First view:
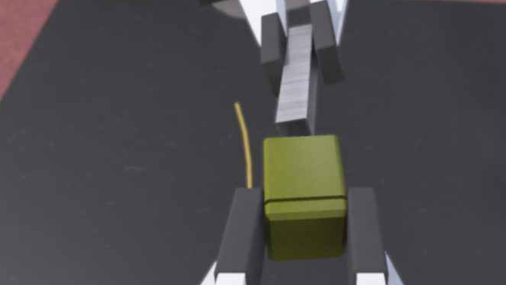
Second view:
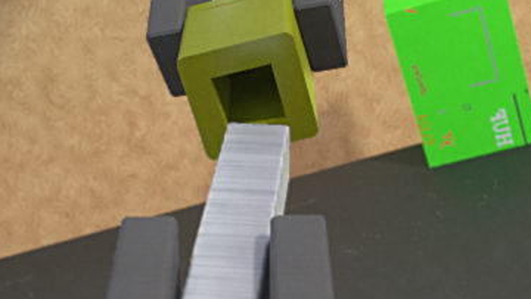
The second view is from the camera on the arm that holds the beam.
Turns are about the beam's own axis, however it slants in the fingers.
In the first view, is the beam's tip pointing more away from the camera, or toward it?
Toward
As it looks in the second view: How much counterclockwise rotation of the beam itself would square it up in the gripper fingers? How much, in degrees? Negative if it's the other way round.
0
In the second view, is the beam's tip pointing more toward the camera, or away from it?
Away
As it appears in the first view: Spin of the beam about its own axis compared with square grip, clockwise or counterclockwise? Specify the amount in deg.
0°
